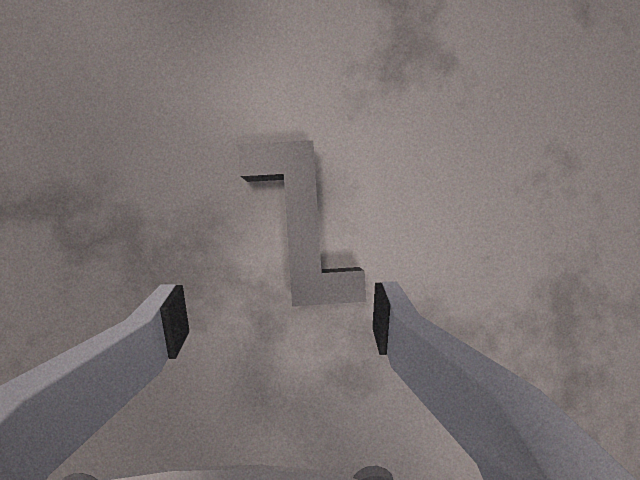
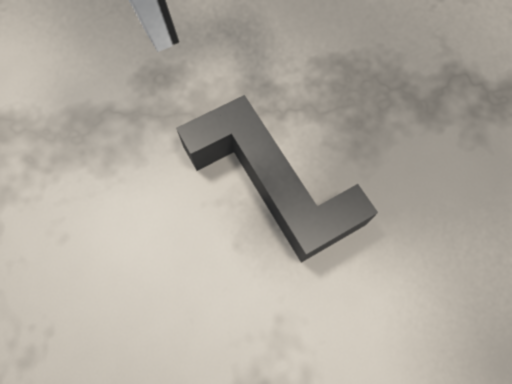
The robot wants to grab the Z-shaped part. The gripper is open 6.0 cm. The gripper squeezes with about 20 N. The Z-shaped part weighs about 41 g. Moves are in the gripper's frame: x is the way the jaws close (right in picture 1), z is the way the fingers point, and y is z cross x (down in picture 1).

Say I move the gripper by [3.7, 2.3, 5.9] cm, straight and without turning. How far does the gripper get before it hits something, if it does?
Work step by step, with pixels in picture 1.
Path of the gripper's tip: [280, 307] to [365, 284]
Height above the table: 9.5 cm to 3.1 cm
Nothing is in the way.
Answer: All the way
